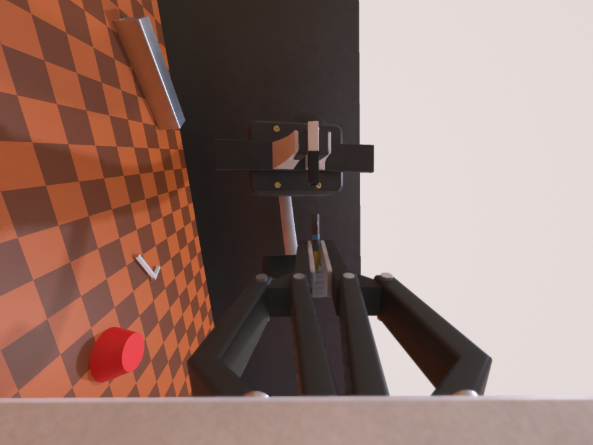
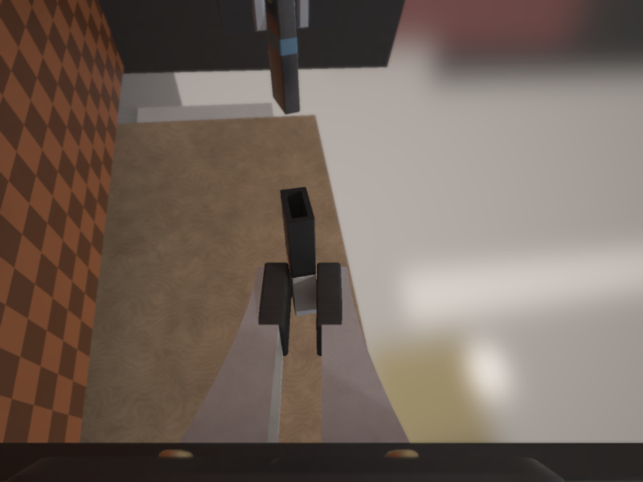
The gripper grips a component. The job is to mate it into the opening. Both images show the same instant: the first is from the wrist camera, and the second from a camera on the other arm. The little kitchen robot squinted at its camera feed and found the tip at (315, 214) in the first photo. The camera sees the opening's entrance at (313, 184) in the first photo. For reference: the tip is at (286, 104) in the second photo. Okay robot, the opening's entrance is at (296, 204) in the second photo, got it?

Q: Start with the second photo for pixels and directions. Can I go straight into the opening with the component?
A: Not yet. Twist the component 11° clockwise, as seen from its rear end. Move the component 1 mm right and 11 mm towards the camera. Then slide it straight in.

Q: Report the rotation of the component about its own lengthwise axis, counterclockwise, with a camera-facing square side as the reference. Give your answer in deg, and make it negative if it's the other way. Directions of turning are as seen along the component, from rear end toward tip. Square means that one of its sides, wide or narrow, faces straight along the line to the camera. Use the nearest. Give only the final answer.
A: 17

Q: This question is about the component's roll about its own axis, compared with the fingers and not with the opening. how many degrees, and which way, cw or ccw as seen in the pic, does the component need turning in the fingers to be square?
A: 11° cw

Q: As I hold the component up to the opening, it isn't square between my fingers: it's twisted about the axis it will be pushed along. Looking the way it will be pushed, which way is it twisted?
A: Counterclockwise
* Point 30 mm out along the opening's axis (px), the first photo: (313, 232)
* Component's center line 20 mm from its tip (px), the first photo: (316, 248)
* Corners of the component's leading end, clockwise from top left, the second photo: (273, 97), (286, 94), (300, 111), (285, 114)
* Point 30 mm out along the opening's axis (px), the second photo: (287, 72)
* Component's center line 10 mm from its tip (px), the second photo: (282, 55)
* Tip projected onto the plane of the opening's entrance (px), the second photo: (291, 175)
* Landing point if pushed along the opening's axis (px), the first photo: (315, 181)
